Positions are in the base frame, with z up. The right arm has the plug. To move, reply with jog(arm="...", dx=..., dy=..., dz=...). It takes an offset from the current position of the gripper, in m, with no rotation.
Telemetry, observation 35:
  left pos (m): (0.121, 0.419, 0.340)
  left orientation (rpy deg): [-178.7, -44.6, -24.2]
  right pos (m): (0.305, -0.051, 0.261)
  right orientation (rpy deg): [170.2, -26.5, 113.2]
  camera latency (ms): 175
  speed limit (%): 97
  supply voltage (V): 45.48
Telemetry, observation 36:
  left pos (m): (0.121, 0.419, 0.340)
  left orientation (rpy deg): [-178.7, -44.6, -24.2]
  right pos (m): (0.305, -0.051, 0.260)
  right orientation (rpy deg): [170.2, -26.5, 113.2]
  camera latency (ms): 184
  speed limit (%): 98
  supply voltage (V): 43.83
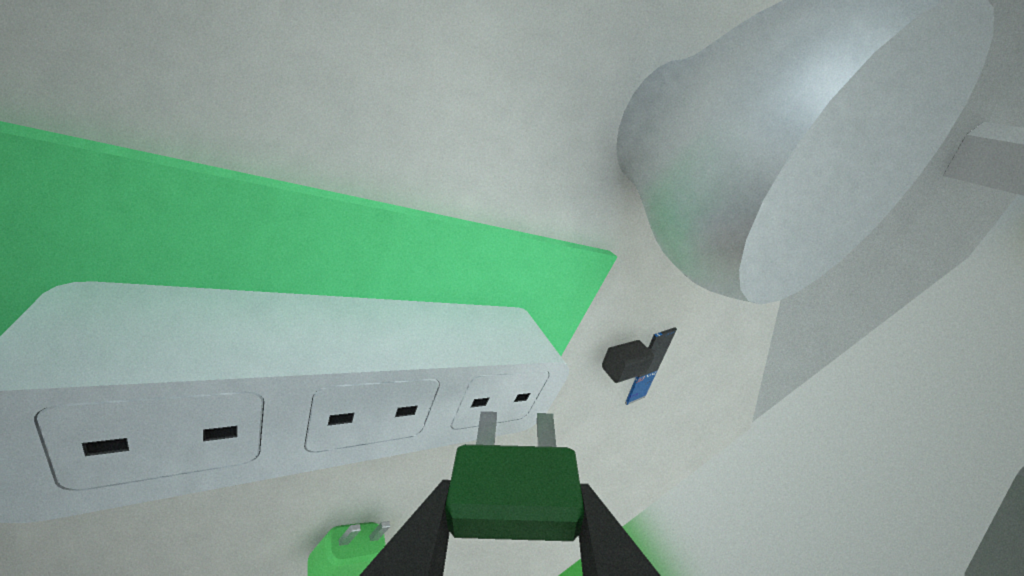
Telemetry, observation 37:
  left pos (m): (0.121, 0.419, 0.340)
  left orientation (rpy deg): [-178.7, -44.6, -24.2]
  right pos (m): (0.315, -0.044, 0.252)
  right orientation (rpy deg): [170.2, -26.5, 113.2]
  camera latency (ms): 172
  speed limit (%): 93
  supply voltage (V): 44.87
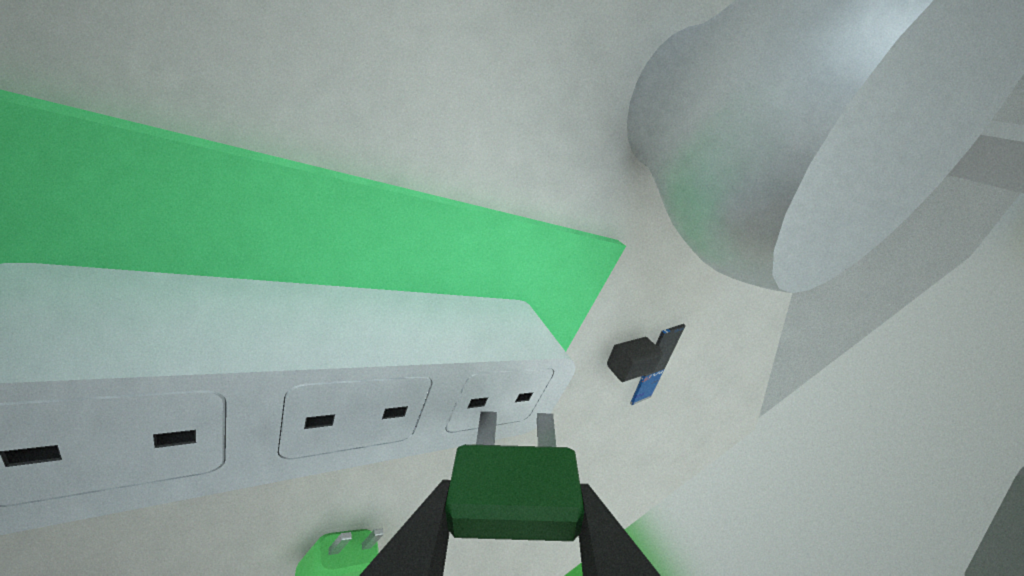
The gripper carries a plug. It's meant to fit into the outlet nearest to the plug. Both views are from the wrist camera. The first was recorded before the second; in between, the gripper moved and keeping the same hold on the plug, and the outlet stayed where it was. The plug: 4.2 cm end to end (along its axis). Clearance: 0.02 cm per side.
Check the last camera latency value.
172 ms
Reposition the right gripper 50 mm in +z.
jog(arm="right", dx=0.000, dy=0.000, dz=0.050)
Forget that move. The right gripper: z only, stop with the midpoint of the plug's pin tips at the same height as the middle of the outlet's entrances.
jog(arm="right", dx=0.000, dy=0.000, dz=-0.008)
